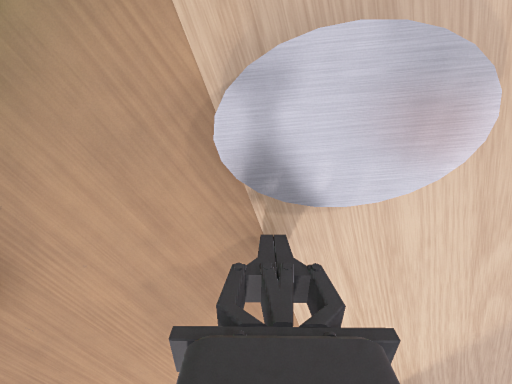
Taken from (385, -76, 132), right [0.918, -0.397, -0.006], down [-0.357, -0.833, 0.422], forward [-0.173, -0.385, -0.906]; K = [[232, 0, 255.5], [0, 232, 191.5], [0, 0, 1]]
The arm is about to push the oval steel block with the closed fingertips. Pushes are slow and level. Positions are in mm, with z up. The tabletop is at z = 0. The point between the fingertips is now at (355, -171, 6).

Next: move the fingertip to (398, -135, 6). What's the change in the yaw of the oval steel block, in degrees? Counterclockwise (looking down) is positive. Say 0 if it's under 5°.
0

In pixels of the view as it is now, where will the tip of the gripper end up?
(318, 176)

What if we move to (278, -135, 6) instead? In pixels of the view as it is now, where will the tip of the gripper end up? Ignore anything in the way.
(145, 243)
